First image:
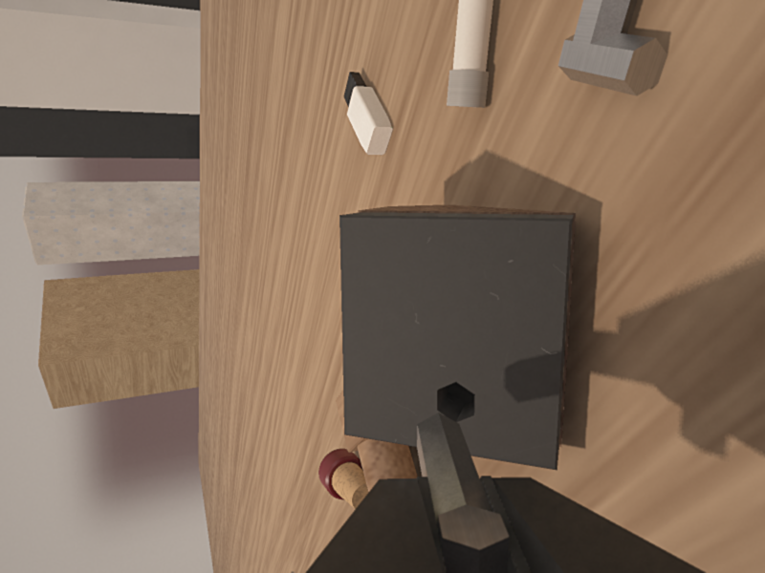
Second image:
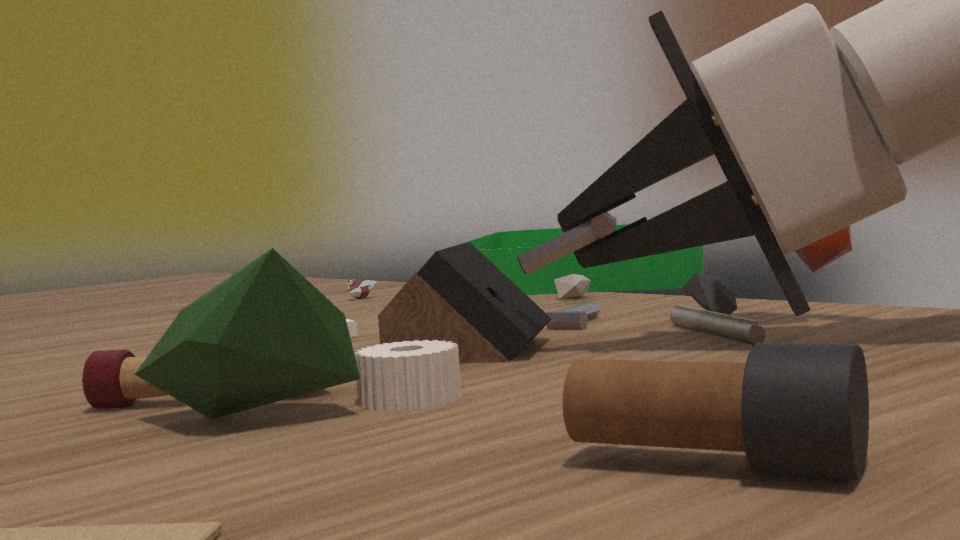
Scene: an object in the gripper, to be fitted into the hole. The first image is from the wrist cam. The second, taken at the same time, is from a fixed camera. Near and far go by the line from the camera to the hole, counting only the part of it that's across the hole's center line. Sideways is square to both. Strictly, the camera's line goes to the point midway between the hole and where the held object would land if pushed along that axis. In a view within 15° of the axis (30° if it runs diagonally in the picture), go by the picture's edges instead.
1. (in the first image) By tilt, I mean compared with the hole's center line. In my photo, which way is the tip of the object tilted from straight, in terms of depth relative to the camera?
Away from the camera
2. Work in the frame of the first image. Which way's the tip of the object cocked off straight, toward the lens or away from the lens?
Away
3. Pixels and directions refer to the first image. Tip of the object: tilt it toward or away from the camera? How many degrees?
Toward, 11°
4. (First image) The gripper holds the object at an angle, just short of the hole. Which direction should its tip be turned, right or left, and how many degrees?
Right, 18 degrees
